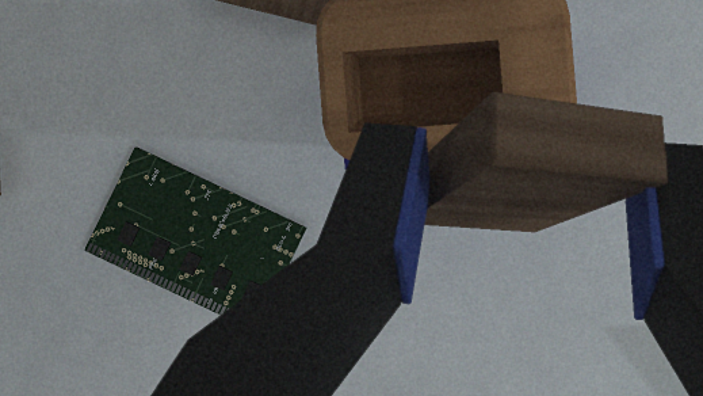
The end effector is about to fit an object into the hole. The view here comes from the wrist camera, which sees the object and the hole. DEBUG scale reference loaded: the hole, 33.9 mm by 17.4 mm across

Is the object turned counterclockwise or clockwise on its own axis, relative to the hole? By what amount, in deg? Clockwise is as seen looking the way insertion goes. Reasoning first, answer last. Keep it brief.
Across its leading end, its midline runs from (471, 226) to (472, 180)
Matched to the hole, that would run from (474, 226) to (469, 180)
So it's rolled about 8° clockwise
Answer: clockwise, 8 deg

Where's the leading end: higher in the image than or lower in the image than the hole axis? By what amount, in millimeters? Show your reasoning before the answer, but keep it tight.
Leading end at (471, 202), hole at (423, 86)
Gap along the axis ≈ 14.3 mm
Pushed straight in, it lands at (474, 194)
Its miss has a component of 108.6 px toward the bottom of the picture
Scale that way ≈ 4.63 px/mm
Offset = 108.6 / 4.63 = 23.5 mm
Answer: lower, 23.5 mm

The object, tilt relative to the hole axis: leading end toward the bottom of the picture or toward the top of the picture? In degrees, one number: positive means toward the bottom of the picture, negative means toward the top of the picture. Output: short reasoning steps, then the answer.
Leading end at (471, 202)
30 mm back along its center line: (534, 167)
If it were straight, that would be at (463, 227)
The difference has a component of 57.6 px toward the top of the picture
At about 6.48 px/mm, that's 57.6 / 6.48 = 8.9 mm
Its back end leans asin(8.9 / 30) = 17° that way, so its leading end points toward the bottom of the picture
Answer: 17
